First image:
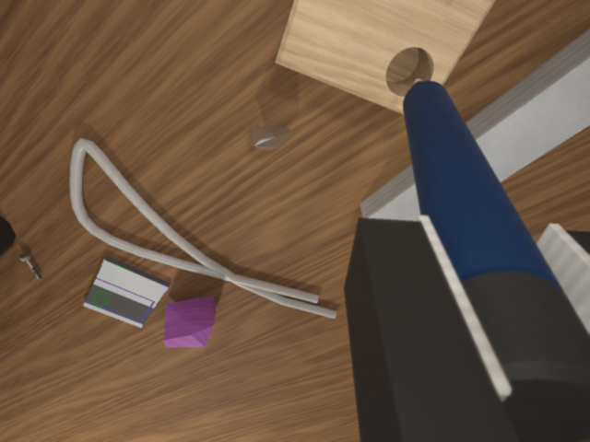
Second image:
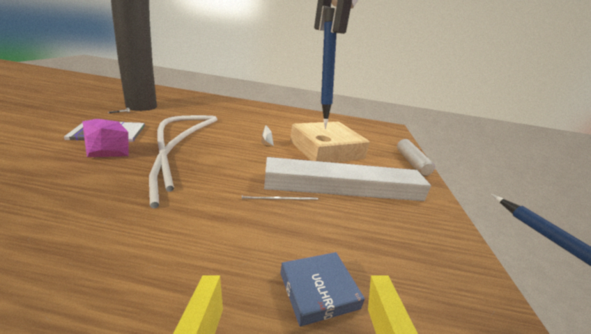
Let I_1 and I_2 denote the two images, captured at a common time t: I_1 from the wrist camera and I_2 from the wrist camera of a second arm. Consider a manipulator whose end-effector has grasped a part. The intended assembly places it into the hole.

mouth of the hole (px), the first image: [409, 73]
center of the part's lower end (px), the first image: [417, 80]
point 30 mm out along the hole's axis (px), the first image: [430, 94]
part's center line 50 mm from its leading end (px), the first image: [432, 125]
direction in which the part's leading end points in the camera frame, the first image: [0.21, -0.58, 0.79]
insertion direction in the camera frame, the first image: [0.04, -0.60, 0.80]
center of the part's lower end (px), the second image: [325, 129]
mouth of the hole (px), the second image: [323, 138]
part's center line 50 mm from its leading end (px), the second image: [327, 85]
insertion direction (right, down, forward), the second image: [-0.12, 0.87, 0.47]
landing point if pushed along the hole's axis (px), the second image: [323, 138]
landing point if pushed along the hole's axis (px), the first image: [409, 72]
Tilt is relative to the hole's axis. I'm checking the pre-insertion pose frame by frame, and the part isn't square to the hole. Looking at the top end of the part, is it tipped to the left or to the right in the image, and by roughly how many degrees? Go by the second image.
To the left, about 8°
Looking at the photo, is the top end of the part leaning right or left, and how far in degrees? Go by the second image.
Left, 8°
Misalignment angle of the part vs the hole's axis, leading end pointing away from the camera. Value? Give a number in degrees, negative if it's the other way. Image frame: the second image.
-6
